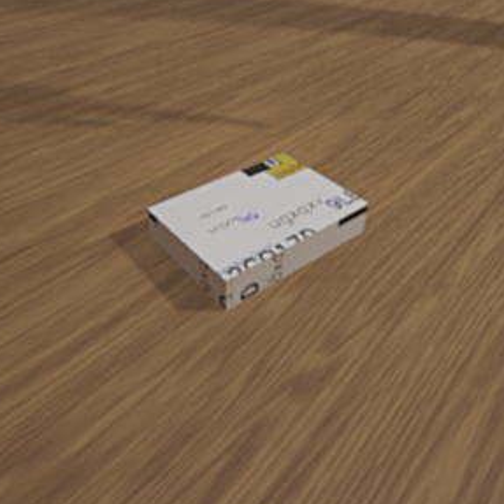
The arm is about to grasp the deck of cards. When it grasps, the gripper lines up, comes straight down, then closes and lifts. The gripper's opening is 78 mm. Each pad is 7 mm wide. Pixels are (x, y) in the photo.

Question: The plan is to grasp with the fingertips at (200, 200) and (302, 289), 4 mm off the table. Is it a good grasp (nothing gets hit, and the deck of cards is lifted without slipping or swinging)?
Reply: Yes.
